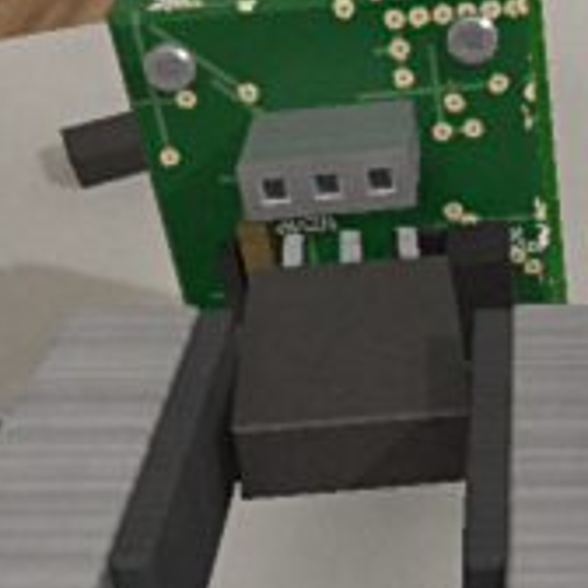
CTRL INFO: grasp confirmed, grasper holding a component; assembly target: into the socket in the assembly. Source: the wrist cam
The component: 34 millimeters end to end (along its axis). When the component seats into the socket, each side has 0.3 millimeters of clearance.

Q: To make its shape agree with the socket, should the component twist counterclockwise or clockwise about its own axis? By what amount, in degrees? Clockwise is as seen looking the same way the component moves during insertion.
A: counterclockwise, 5 degrees
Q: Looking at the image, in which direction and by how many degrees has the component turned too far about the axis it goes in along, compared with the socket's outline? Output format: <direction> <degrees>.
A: clockwise 5
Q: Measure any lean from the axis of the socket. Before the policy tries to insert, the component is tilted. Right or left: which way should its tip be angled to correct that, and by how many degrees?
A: Right, 4 degrees
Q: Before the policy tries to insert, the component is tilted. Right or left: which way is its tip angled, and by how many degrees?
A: Left, 4 degrees
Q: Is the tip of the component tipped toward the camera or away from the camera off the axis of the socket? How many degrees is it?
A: away, 6 degrees
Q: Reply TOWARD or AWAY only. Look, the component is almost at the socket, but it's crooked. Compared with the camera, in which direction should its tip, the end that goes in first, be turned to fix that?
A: TOWARD
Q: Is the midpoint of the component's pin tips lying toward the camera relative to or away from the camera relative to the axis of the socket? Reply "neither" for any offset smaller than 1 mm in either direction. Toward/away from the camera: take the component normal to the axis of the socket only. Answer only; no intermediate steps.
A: neither
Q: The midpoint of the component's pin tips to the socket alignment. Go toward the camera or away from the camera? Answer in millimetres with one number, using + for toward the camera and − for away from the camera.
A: 0.7
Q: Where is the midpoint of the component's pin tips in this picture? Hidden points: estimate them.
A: (350, 238)
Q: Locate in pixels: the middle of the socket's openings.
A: (326, 186)
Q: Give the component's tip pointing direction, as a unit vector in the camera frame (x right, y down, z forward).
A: [-0.12, -0.45, 0.88]
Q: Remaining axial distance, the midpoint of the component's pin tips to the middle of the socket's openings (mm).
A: 7.6 mm
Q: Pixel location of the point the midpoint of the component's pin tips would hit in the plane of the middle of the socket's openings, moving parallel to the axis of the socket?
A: (357, 198)
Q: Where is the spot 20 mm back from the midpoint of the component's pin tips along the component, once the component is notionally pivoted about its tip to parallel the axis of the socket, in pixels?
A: (329, 370)
